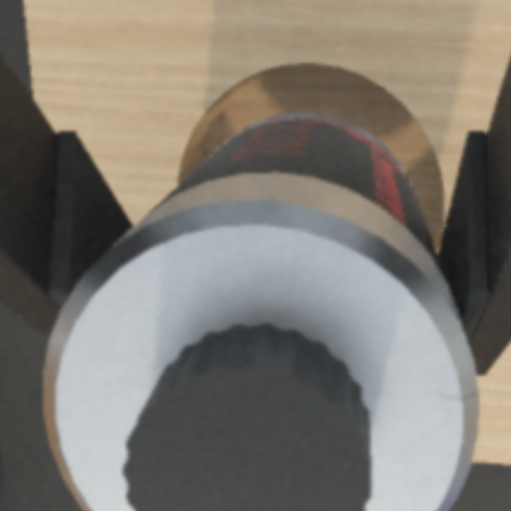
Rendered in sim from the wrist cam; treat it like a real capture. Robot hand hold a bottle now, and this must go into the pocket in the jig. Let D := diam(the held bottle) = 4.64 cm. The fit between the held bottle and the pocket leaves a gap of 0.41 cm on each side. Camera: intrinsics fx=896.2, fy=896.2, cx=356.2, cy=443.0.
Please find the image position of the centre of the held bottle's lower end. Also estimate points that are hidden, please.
[306, 234]
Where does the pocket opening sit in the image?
[309, 209]
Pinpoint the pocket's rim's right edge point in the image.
[445, 211]
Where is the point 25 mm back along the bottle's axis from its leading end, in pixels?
[298, 266]
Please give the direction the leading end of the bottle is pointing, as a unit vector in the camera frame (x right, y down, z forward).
[0.00, -0.43, 0.90]
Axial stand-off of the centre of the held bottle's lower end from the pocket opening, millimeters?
Hard to tell when looking along the axis: roughly 0 to 16 mm. A look from the side would help.
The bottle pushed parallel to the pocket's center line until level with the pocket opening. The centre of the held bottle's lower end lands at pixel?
[309, 229]
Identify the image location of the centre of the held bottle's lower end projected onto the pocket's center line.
[306, 213]
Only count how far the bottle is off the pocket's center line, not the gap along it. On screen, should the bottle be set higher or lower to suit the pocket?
higher
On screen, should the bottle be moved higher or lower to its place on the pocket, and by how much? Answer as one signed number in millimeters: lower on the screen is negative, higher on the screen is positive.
+4.1 mm
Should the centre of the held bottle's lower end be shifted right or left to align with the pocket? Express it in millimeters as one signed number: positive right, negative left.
0.2
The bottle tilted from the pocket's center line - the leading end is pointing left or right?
left
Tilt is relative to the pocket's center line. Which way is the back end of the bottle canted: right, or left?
It's canted right.
